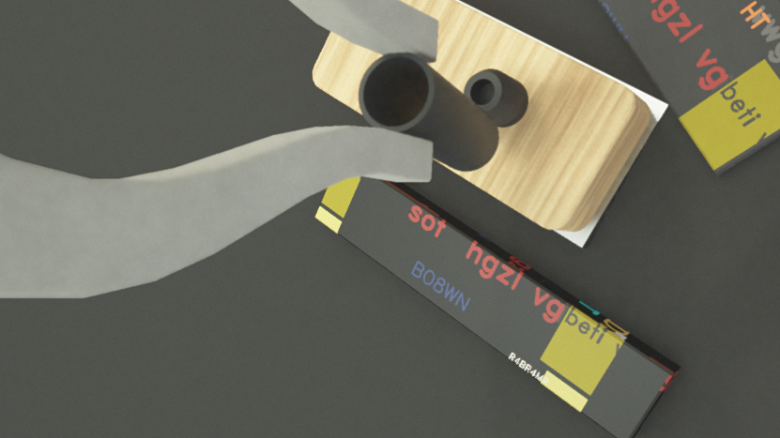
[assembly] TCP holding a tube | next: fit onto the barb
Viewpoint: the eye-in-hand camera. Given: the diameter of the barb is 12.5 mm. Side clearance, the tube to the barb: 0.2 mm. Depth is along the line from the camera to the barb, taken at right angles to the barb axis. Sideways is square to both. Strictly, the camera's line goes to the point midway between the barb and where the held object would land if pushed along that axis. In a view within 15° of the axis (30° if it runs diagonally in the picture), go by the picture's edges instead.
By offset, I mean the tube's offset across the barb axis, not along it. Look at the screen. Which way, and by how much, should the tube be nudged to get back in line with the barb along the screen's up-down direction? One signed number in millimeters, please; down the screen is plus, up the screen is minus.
-11.4 mm
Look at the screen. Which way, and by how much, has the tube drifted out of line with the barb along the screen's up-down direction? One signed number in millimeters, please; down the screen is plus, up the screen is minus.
+11.4 mm
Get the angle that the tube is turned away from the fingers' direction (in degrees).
11°
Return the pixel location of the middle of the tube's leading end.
(468, 140)
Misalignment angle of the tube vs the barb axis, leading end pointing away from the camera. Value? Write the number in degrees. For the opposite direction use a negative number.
5
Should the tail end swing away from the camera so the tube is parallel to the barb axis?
yes
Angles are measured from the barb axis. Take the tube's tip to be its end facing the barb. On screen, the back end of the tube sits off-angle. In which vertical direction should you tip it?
Down
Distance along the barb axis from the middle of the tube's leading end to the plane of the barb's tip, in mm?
3.4 mm
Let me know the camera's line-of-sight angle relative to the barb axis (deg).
26°
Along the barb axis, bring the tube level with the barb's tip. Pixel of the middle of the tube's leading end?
(474, 142)
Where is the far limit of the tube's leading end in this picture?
(440, 128)
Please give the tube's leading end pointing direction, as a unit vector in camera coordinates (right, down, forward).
[0.38, 0.09, 0.92]
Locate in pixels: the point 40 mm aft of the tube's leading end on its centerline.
(402, 96)
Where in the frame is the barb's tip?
(482, 91)
